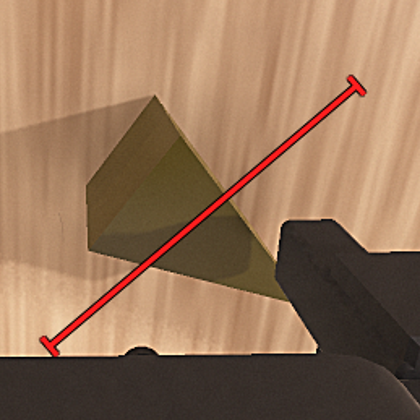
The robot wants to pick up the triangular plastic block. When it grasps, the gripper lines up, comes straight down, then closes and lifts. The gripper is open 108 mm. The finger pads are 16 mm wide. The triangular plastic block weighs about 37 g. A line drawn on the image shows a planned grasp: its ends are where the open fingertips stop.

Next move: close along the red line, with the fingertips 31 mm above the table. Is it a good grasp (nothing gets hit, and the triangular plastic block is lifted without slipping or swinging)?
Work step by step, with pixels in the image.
Open fingertips: [49, 346] and [356, 85]
Way in: clear.
The fingers overlap it by 8 mm from their tips.
Width at the pads: 28 mm
Once gripped, the pads press on it about 20° from head-on.
Weight: about 37 g
Center of mass: [178, 199], 2 mm horizontally from the middle of where it's gripped
The pads can hold that.
Answer: Yes
